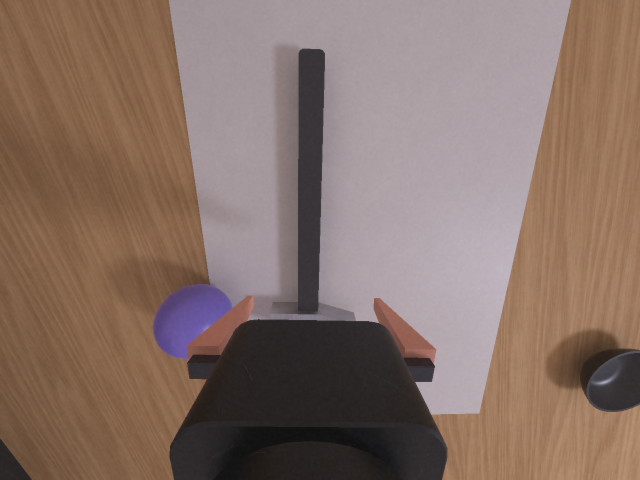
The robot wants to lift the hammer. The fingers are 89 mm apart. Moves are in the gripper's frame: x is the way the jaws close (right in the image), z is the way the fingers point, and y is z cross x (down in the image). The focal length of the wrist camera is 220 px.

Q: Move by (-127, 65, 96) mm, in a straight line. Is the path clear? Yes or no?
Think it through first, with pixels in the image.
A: Path of the gripper's tip: (314, 301) to (210, 306)
Height above the table: 96 mm to 0 mm
After 76 mm, a finger hits the ball at (204, 308).
Answer: No

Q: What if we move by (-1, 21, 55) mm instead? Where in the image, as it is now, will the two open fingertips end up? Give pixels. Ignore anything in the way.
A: (268, 291) and (357, 293)

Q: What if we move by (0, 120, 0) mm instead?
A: (259, 424) and (361, 424)

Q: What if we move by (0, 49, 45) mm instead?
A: (268, 321) and (358, 323)
